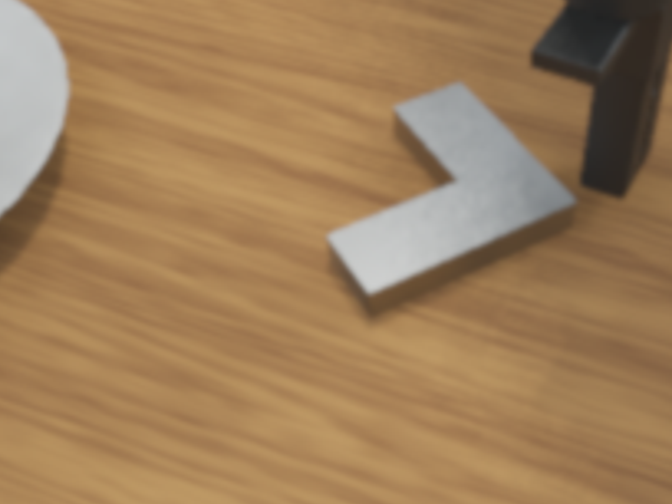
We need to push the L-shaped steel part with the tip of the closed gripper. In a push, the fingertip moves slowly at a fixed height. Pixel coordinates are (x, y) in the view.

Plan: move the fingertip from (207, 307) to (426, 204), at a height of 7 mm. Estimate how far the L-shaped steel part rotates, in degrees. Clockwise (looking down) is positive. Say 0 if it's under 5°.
0
